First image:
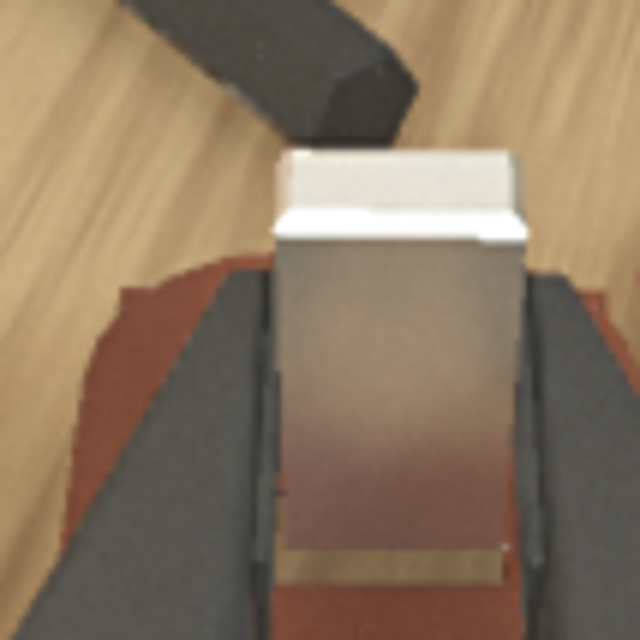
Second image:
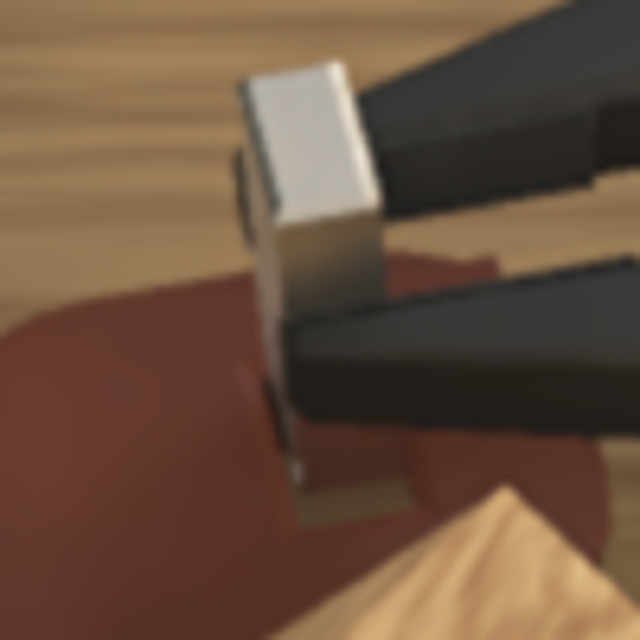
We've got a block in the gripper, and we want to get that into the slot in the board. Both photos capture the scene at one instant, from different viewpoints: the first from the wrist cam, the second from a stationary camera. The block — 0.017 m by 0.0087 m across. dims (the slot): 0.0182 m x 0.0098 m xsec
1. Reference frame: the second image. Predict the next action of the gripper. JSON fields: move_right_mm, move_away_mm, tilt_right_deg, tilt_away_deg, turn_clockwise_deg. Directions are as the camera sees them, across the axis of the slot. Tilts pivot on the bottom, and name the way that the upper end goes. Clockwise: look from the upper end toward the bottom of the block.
{"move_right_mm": 0.0, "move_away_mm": -0.4, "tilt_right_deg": 0, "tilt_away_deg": 0, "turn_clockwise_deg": 0}
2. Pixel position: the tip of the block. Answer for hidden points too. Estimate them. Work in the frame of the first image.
(394, 518)
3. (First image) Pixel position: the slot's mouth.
(389, 528)
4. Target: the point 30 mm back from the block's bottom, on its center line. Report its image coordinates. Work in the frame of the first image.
(400, 227)
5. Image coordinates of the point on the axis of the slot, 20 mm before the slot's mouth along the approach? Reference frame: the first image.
(392, 345)
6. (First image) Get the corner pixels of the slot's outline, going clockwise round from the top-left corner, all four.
(277, 482), (500, 484), (505, 575), (273, 574)
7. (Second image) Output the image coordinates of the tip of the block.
(335, 422)
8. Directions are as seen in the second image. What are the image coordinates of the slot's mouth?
(336, 435)
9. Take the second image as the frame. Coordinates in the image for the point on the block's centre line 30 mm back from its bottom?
(310, 171)
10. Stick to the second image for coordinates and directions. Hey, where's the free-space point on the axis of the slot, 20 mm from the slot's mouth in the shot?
(321, 271)
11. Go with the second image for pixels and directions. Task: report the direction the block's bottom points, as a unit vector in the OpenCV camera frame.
[0.00, 0.65, 0.76]
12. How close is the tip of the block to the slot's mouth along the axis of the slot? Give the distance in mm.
1.2 mm
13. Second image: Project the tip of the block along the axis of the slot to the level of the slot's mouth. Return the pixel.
(335, 432)
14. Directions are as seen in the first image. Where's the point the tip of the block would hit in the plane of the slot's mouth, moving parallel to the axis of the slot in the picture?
(394, 528)
